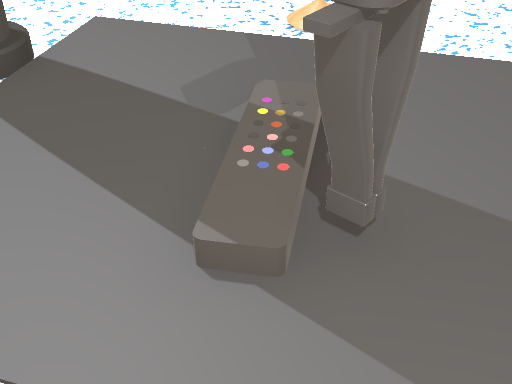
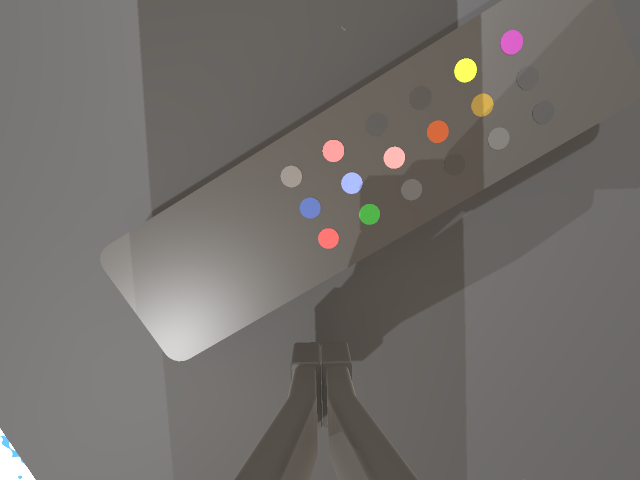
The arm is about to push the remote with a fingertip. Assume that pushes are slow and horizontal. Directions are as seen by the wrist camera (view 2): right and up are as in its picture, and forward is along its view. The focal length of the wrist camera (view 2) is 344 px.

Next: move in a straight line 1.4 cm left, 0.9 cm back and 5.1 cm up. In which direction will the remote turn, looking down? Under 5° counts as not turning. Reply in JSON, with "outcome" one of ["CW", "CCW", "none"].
{"outcome": "CW"}

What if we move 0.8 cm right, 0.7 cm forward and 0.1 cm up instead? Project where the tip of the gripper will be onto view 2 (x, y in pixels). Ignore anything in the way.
(341, 362)

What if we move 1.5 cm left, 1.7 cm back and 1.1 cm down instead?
(276, 424)
